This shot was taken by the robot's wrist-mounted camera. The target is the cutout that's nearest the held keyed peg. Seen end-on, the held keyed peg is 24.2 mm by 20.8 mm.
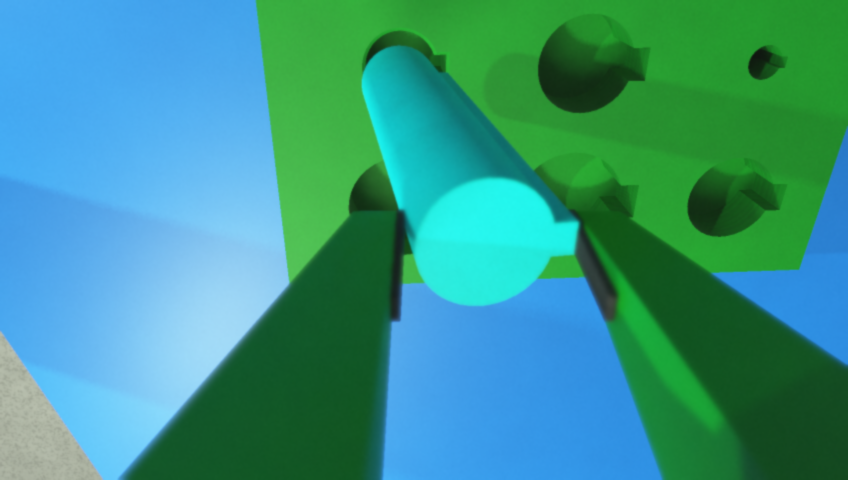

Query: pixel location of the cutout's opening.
(400, 68)
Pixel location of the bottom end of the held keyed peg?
(399, 84)
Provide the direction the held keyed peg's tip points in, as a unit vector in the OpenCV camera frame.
[-0.16, -0.47, 0.87]
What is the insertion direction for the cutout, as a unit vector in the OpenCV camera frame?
[-0.07, -0.47, 0.88]
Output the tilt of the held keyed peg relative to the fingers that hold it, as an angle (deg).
9 deg
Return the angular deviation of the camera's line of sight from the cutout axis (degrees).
13 deg
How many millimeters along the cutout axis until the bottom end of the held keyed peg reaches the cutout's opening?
Unclear from nearly end-on: probably 28 to 50 mm. A look from the side would settle it.
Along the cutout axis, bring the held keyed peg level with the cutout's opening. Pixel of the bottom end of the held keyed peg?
(395, 60)
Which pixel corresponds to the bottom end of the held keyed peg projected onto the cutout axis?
(404, 92)
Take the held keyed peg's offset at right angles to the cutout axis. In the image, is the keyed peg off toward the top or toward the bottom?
Top
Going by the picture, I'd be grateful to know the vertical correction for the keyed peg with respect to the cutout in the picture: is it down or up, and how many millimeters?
Down, 2.5 mm
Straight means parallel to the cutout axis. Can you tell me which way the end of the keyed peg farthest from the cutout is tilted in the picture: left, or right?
Right
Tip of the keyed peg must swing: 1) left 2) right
2
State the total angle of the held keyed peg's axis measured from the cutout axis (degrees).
5 deg
